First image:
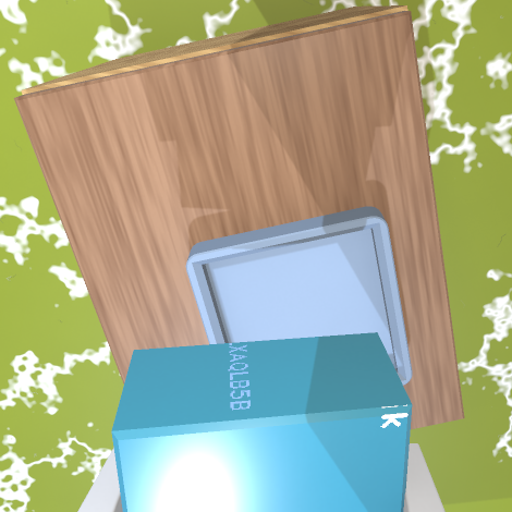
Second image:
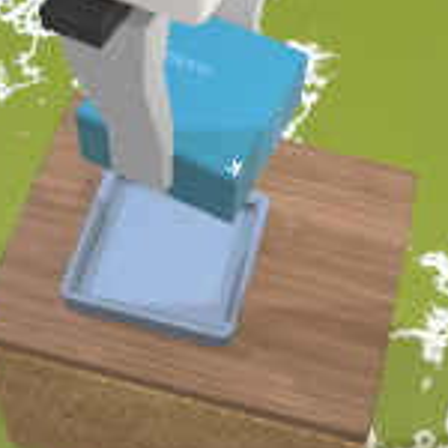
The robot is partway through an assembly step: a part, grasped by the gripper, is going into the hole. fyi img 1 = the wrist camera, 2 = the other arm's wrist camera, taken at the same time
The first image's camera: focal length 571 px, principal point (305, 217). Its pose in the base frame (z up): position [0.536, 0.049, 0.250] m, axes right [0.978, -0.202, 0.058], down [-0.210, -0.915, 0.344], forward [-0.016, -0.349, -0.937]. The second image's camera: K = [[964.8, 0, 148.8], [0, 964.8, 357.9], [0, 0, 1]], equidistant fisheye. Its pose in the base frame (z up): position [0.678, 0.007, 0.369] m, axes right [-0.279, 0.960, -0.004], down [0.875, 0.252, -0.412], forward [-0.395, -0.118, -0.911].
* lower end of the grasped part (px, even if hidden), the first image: (261, 436)
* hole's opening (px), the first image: (304, 324)
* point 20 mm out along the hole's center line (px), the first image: (309, 367)
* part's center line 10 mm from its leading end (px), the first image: (265, 474)
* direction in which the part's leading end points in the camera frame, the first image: [-0.13, -0.33, 0.93]
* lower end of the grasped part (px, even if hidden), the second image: (193, 130)
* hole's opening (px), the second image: (167, 242)
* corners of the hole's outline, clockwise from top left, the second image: (118, 167), (256, 200), (221, 325), (73, 287)
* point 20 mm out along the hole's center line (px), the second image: (168, 207)
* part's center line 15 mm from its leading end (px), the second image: (194, 98)
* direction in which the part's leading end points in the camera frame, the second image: [0.03, 0.35, 0.94]
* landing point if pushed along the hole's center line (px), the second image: (188, 217)
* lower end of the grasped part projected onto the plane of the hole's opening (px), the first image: (263, 320)
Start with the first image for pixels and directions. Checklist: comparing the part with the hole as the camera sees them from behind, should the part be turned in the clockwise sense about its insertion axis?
No
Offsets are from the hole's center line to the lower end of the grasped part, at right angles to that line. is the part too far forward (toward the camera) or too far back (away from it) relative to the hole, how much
too far forward, 2 mm
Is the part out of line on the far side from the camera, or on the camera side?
On the camera side, 2 mm.
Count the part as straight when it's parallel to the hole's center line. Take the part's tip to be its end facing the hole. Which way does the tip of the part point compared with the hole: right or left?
Left
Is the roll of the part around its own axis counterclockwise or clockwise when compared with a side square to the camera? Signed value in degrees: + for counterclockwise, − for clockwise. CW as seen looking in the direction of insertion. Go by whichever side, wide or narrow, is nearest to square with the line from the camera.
-3
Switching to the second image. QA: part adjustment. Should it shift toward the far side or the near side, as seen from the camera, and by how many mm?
Near side, 10 mm
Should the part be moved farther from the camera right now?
No
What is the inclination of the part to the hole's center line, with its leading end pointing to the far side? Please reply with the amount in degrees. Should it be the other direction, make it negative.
4
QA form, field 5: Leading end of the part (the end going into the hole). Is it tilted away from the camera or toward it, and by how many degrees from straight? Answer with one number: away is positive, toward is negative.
4°
